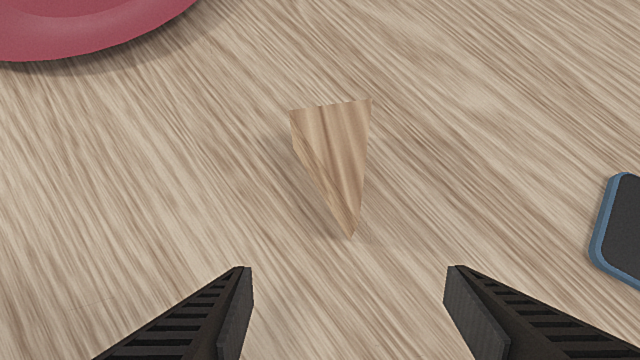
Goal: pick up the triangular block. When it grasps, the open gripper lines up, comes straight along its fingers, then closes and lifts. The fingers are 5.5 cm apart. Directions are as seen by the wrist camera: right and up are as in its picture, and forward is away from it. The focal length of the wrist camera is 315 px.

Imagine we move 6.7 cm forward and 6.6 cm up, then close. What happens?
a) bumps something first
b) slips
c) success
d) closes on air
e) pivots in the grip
d

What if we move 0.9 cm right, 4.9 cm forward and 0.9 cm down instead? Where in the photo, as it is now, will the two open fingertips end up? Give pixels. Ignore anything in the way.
(296, 269) and (420, 268)

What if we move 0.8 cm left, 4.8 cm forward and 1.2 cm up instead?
(258, 220) and (383, 220)

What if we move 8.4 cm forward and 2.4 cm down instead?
(285, 278) and (384, 277)

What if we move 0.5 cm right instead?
(269, 285) and (460, 284)
